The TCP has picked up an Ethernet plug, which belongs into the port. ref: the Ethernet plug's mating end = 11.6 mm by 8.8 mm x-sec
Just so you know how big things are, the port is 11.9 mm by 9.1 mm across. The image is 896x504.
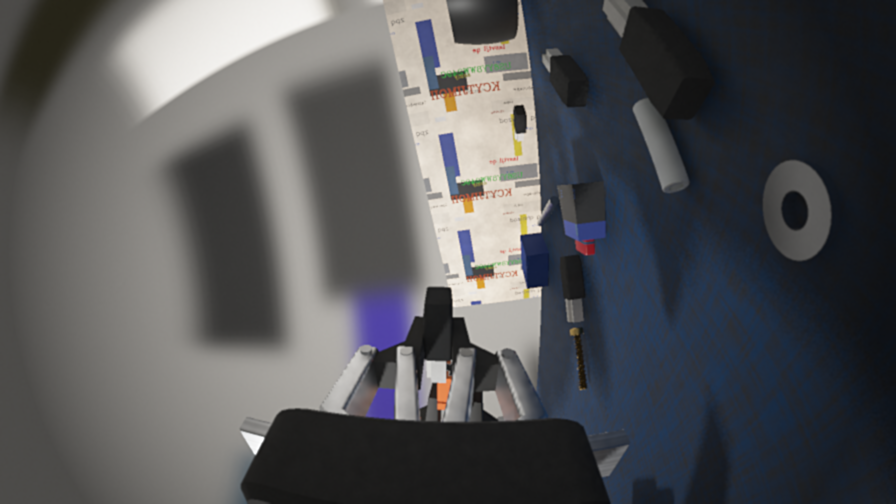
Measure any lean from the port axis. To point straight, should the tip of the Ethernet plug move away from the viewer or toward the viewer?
toward
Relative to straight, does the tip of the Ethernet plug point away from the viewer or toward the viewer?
away
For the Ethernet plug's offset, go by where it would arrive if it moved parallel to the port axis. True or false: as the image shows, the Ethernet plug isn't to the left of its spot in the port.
False
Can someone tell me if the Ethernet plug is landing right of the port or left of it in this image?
It's landing left of it.
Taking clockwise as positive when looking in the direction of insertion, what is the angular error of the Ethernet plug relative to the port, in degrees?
-7°
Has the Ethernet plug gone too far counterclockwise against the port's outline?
Yes
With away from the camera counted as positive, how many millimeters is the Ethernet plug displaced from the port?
-9.0 mm
